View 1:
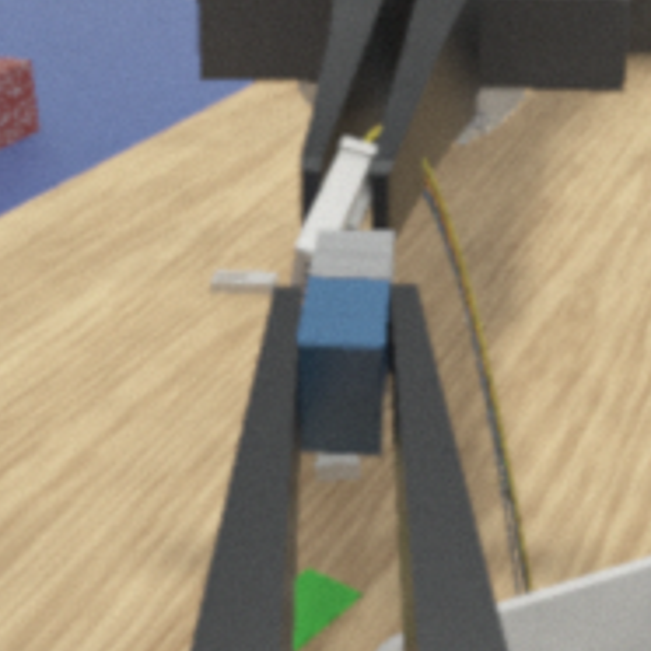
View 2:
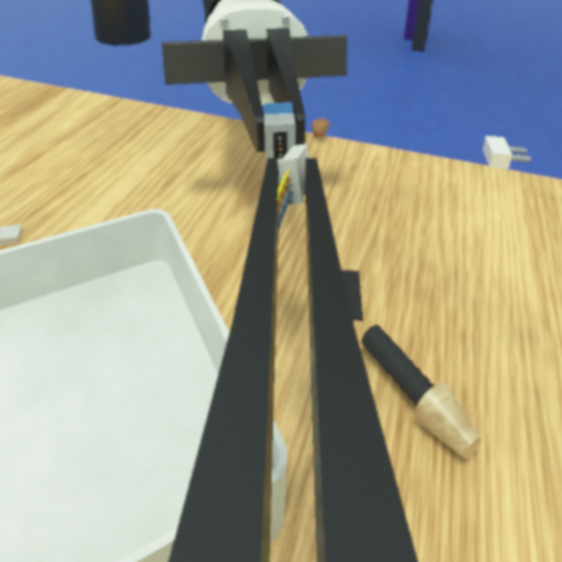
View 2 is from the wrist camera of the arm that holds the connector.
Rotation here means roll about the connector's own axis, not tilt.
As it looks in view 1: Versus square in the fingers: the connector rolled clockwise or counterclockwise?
Clockwise

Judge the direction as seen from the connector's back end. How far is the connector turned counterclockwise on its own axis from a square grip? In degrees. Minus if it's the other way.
+10

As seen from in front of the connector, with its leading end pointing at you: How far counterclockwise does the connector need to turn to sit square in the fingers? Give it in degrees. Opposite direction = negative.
+10

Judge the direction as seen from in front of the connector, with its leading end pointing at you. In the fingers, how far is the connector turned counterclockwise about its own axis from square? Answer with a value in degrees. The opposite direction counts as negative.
-10
